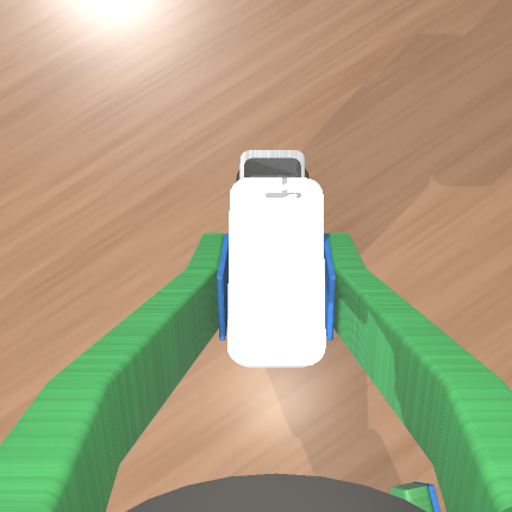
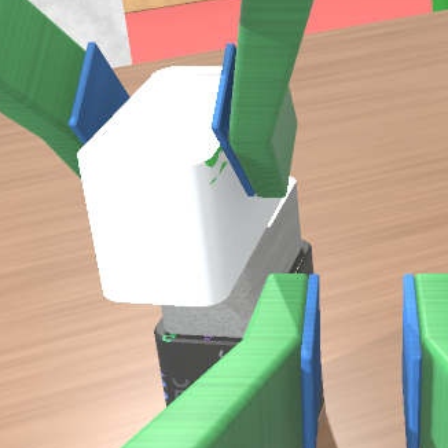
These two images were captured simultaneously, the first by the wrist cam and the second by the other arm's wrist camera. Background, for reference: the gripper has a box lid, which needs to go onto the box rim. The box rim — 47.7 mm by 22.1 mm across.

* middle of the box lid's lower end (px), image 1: [275, 285]
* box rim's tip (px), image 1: [272, 216]
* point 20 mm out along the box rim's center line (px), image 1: [272, 198]
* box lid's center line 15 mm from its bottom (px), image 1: [275, 277]
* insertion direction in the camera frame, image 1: [0.00, 0.23, 0.97]
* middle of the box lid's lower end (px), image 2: [198, 242]
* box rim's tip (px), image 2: [229, 216]
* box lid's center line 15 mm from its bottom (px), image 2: [189, 178]
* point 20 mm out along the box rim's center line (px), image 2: [219, 135]
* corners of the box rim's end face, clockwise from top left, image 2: [213, 174], [298, 176], [246, 266], [148, 262]
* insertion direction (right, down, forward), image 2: [0.05, 0.87, 0.49]
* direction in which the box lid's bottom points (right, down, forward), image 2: [0.05, 0.85, 0.52]
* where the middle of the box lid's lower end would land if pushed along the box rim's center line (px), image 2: [201, 265]
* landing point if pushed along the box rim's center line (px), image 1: [275, 287]

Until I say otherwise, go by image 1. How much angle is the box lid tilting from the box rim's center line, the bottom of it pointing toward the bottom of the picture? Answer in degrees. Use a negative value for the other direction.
-1

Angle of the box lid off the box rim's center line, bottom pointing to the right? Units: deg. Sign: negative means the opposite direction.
-1

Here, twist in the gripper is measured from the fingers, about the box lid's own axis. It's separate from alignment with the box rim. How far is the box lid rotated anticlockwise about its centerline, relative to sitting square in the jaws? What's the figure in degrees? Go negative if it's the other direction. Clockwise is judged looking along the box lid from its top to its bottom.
0

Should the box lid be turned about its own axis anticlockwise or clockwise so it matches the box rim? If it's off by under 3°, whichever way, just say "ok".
ok

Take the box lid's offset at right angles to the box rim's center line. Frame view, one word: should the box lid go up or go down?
up

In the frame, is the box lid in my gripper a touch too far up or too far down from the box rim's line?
down
